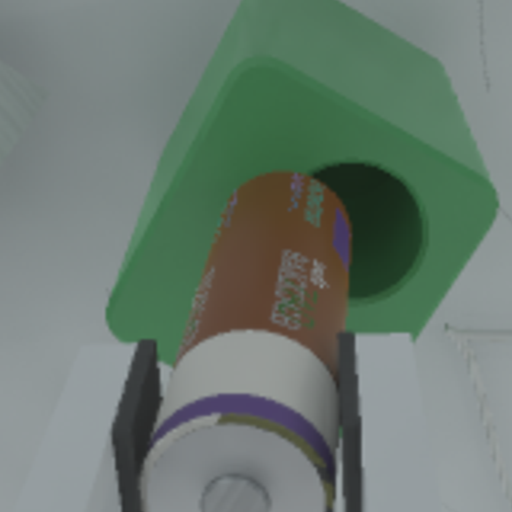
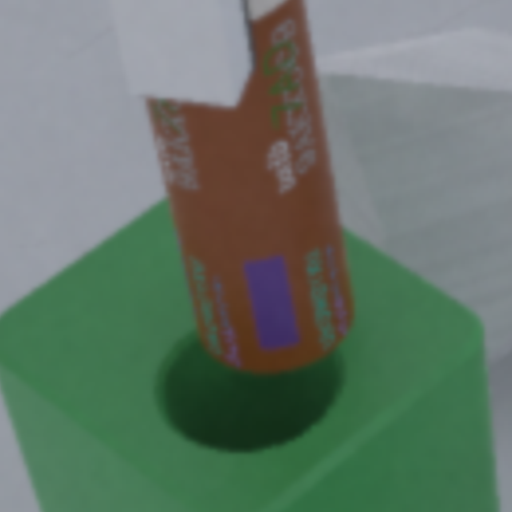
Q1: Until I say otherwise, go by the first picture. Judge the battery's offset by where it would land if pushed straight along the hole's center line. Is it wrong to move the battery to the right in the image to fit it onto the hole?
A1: No

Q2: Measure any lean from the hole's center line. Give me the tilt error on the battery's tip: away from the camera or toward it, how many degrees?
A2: Toward the camera, 2°

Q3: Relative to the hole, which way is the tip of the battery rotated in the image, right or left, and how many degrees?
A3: Right, 3 degrees

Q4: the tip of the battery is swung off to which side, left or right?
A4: right
